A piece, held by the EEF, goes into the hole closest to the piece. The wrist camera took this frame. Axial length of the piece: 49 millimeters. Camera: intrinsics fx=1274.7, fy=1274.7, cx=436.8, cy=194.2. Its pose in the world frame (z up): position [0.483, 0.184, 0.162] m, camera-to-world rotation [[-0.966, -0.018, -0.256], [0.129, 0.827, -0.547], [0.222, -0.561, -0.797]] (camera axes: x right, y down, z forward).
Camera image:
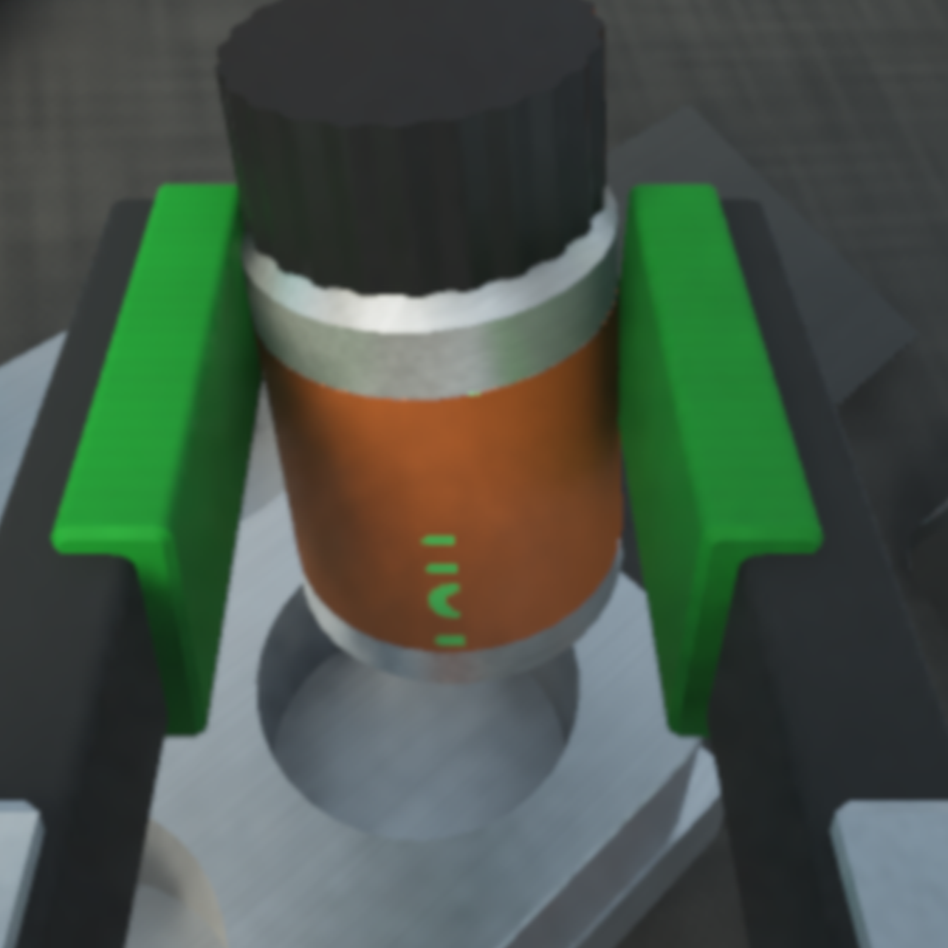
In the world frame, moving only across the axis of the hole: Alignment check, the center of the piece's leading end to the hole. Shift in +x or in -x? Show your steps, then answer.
Move right ≈ -4.0 mm, along [-0.97, 0.13, 0.22]
Move away from the camera ≈ 1.4 mm, along [-0.19, -0.95, -0.25]
x: -4.0 × -0.97 + 1.4 × -0.19 = 3.6 mm
Answer: +x
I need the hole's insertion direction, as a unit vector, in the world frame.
[-0.18, 0.28, -0.94]
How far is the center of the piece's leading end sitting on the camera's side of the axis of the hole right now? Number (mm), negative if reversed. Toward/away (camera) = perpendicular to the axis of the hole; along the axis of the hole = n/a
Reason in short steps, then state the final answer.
Leading end at x=462, y=567, hole at x=418, y=673
Gap along the axis ≈ 19.9 mm
Pushed straight in, it lands at x=460, y=687
Its miss has a component of 13.9 px towards the camera
Scale that way ≈ 9.83 px/mm
Offset = 13.9 / 9.83 = 1.4 mm
Answer: +1.4
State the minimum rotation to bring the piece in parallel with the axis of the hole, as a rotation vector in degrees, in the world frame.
[-10, -3, 1]
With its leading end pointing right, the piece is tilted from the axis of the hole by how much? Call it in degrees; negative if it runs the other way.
+5
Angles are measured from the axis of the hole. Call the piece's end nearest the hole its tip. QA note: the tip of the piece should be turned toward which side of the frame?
Left
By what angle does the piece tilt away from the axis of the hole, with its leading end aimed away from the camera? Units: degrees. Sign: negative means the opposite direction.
-9
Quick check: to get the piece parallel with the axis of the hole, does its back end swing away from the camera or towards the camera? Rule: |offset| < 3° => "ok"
Towards
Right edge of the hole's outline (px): x=579, y=674
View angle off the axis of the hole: 29°
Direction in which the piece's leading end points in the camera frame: [0.08, 0.86, 0.51]
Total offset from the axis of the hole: 4.2 mm
